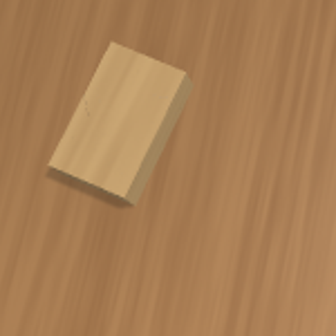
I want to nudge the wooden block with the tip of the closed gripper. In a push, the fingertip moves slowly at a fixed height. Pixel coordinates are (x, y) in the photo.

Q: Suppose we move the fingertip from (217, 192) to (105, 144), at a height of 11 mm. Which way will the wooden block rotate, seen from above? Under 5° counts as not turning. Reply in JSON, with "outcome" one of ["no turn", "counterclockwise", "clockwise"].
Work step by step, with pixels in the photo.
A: In the photo, it goes mostly left.
The center of mass is at (123, 124). Projected to the push's height, it's at (120, 121).
The push's line passes below the center of mass.
Pushing left, below the center of mass, turns it clockwise.
Answer: {"outcome": "clockwise"}
